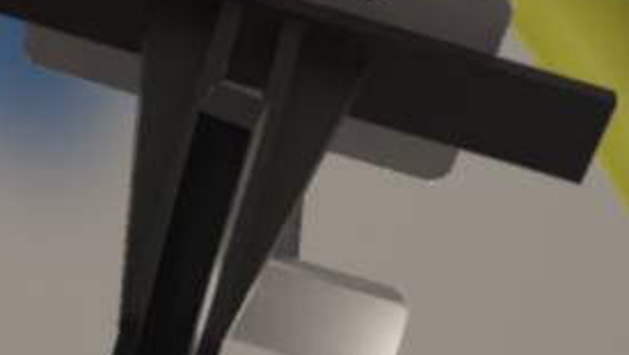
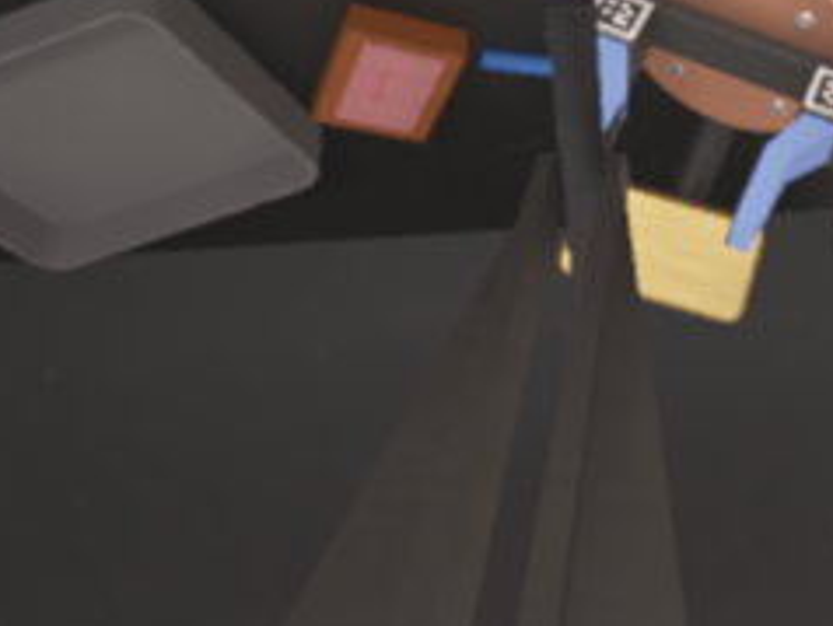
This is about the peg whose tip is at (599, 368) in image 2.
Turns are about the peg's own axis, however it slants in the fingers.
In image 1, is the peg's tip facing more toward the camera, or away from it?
toward
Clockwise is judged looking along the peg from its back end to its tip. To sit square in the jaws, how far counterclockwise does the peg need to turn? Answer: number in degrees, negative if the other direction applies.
-9
